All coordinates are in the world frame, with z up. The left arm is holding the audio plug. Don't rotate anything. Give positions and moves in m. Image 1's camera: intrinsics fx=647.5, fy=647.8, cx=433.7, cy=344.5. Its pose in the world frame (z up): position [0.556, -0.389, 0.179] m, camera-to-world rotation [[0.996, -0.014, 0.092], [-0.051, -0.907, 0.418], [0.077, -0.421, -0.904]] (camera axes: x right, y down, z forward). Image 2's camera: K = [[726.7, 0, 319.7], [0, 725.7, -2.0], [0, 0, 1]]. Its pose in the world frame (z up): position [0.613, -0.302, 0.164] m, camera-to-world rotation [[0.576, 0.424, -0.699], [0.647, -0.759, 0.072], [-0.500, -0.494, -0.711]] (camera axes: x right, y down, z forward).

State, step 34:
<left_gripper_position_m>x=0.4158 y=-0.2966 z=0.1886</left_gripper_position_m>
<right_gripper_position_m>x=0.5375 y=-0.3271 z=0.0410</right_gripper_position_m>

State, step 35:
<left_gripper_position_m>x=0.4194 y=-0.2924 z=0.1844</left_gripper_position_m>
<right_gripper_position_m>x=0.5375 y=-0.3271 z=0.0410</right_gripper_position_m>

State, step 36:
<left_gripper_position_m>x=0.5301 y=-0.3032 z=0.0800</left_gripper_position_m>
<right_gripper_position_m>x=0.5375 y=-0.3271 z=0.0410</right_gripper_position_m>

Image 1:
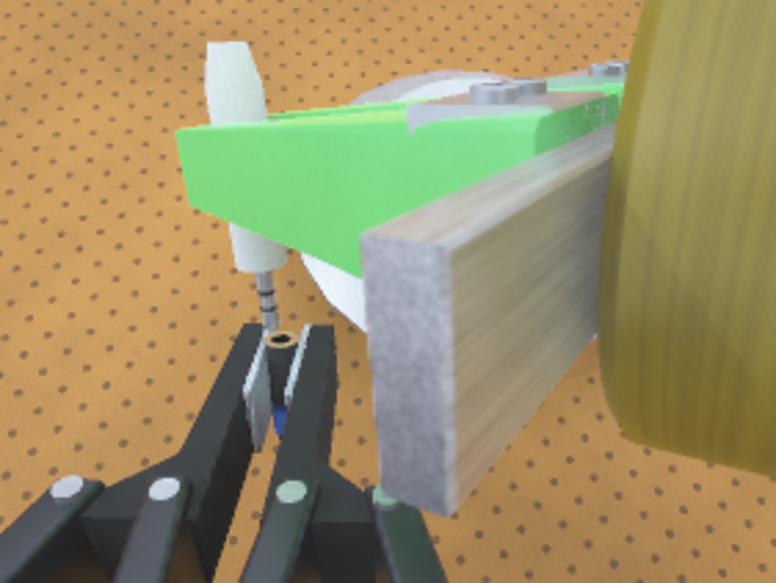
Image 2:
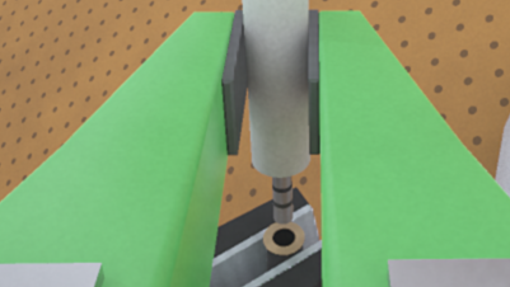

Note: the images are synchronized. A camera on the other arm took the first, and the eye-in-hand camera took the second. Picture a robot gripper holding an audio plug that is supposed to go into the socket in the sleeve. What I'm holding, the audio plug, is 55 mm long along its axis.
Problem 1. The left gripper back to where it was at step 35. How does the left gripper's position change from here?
x=-0.1107 y=0.0108 z=0.1044
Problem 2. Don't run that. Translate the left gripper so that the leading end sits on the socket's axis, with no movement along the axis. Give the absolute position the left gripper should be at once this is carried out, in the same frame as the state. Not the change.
x=0.5320 y=-0.3042 z=0.0807
